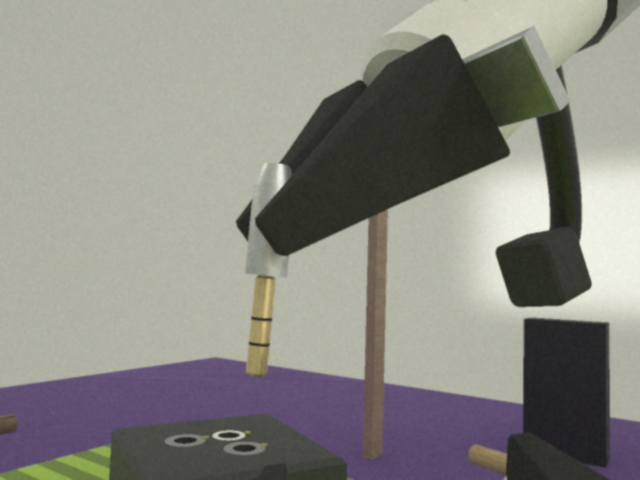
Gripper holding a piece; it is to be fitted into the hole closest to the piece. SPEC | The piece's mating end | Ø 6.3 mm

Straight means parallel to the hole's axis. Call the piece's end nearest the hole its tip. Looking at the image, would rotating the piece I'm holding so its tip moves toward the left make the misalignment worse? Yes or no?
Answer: Yes
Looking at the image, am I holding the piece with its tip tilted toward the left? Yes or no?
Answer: Yes
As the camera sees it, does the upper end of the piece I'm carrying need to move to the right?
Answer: No
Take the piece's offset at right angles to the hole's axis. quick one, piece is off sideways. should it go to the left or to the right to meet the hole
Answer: to the left
